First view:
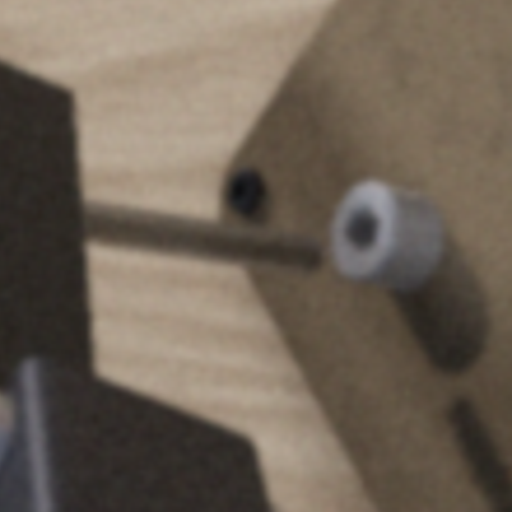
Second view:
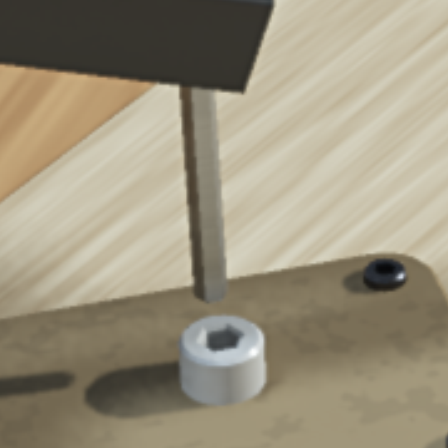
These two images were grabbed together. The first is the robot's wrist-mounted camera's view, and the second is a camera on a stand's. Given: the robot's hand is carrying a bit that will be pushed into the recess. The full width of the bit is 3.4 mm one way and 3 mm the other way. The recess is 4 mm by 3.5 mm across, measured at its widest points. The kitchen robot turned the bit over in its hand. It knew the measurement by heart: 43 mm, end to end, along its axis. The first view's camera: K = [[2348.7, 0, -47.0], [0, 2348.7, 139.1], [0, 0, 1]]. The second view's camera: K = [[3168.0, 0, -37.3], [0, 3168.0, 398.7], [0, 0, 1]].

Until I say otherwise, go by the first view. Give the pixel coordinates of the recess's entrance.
[361, 231]
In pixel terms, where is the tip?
[314, 257]
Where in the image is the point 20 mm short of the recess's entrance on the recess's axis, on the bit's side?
[162, 190]
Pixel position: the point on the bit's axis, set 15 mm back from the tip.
[162, 233]
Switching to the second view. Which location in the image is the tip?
[210, 295]
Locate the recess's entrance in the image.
[220, 337]
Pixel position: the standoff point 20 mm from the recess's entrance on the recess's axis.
[210, 163]
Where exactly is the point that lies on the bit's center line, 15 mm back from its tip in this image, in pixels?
[202, 162]
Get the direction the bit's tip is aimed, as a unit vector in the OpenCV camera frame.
[0.10, 0.82, 0.57]
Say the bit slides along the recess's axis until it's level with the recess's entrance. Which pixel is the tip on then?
[212, 317]
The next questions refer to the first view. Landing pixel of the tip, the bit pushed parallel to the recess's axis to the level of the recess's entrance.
[339, 262]
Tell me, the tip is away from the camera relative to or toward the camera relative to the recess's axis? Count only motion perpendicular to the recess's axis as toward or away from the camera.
away
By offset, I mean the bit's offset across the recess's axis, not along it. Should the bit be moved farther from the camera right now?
No
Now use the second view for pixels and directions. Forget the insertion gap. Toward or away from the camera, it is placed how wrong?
Too far away from the camera
